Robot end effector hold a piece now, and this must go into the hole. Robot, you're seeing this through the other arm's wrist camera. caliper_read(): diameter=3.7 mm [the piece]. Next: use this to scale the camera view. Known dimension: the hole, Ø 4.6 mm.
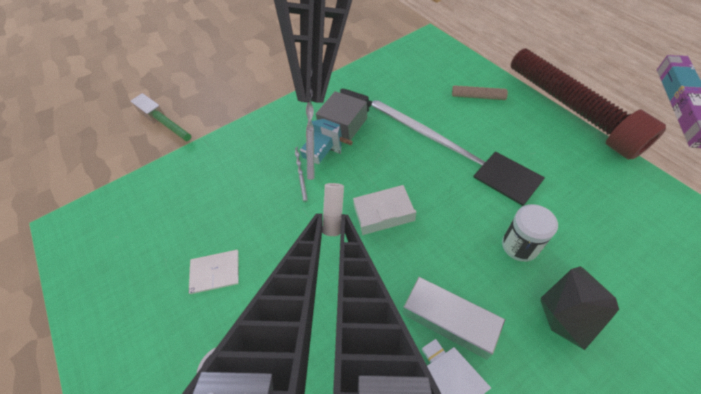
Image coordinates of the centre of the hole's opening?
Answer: (334,185)
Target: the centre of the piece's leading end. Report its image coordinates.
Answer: (310,179)
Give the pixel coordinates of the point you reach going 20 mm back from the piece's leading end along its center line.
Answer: (310,138)
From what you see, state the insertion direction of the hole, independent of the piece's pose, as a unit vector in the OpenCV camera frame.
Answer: [-0.07, 0.97, 0.23]
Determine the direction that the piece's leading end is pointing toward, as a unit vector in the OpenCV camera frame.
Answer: [-0.02, 0.95, 0.31]
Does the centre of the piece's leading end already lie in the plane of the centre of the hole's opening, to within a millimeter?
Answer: yes
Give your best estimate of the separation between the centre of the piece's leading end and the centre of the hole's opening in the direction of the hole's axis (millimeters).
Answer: 0.3
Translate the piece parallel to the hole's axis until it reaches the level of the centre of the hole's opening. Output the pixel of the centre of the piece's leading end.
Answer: (310,179)
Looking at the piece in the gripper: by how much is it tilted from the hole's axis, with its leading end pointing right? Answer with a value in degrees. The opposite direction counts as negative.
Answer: 3.4
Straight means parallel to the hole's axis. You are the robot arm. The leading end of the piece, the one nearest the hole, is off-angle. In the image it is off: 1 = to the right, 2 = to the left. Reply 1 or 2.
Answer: 1
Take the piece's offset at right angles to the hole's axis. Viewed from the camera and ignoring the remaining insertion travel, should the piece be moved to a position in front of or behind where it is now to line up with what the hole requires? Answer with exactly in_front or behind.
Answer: in_front
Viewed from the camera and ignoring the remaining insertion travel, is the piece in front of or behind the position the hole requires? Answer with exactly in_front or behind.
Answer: behind
